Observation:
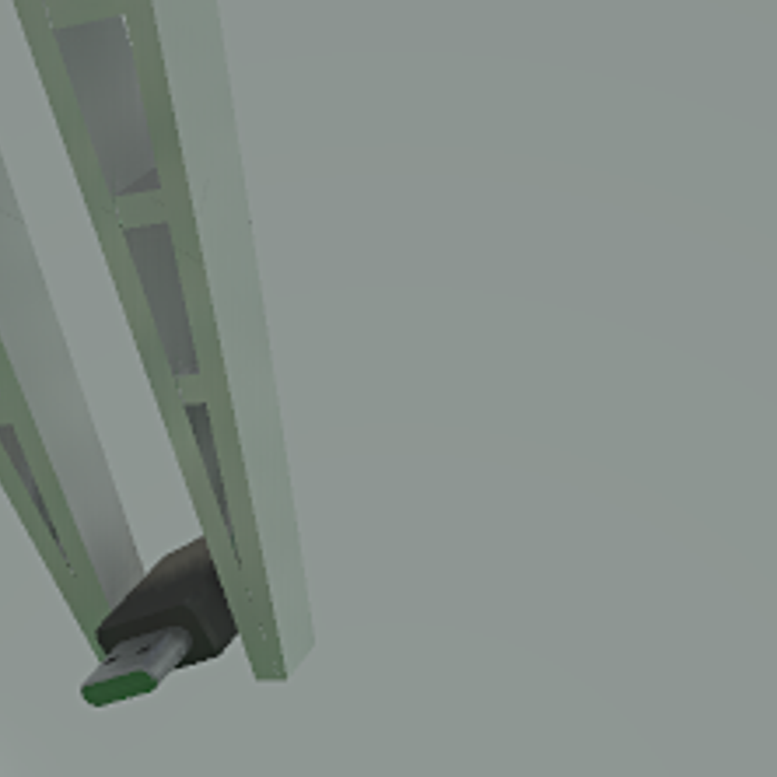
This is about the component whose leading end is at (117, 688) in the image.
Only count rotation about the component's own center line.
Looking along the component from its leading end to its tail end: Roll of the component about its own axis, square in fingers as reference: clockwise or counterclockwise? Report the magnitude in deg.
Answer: counterclockwise, 13°

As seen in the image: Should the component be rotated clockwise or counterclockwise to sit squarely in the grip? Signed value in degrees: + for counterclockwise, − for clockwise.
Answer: -13
